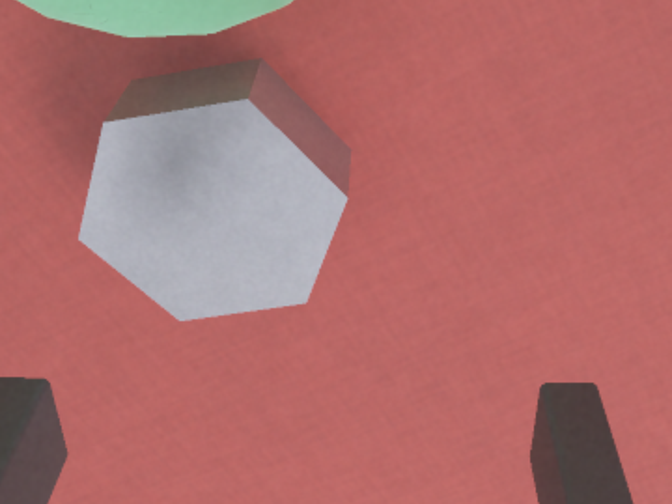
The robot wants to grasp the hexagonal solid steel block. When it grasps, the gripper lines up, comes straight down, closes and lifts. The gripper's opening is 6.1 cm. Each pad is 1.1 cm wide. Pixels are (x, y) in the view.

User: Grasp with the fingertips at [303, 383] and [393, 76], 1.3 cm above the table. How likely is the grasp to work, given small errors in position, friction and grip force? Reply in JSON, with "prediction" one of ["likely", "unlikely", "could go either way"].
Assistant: {"prediction": "could go either way"}
